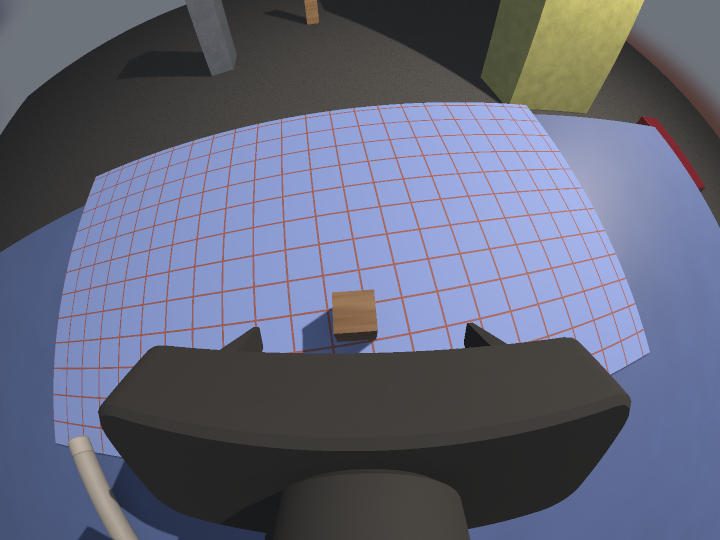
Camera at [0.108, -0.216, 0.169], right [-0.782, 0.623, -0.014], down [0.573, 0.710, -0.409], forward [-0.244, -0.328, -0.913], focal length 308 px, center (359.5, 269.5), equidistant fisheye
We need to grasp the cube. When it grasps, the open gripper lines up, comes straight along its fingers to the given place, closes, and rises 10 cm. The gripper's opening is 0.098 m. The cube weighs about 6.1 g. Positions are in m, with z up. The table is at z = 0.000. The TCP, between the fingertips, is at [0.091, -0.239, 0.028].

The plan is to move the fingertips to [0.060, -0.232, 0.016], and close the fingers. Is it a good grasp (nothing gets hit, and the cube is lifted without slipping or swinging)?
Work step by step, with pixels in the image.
Open fingertips: [324, 318] and [504, 311]
Their height above the table: 0.016 m
Way in: clear.
The fingers overlap it by 0.011 m from their tips.
Width at the pads: 0.021 m
Once gripped, the pads press on it head-on.
Weight: about 6.1 g
Center of mass: [354, 316]
The pads can hold that.
Answer: Yes.

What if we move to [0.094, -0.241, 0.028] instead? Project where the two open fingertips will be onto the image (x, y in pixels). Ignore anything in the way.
[254, 337] and [458, 334]

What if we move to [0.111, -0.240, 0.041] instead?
[217, 355] and [440, 356]
